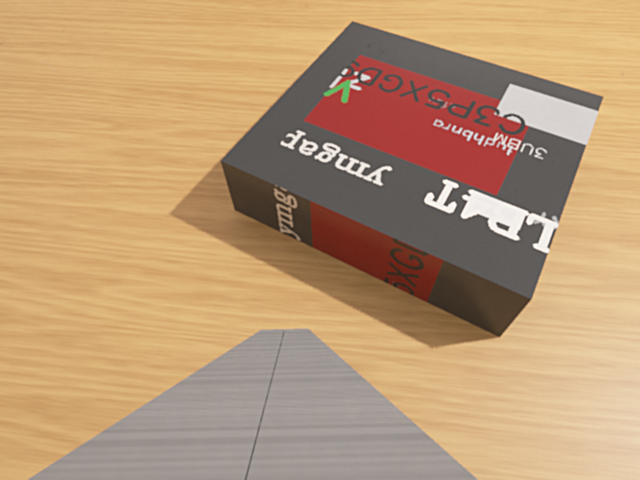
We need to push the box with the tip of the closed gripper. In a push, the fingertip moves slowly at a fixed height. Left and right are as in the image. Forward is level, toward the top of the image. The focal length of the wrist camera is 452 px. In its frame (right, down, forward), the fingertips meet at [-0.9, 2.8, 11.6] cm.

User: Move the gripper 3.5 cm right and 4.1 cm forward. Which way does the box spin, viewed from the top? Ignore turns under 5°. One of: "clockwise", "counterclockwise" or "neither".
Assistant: counterclockwise

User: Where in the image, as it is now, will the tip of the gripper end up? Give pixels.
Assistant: [405, 218]

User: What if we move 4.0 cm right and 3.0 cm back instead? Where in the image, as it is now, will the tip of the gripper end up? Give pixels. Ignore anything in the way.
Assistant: [464, 478]
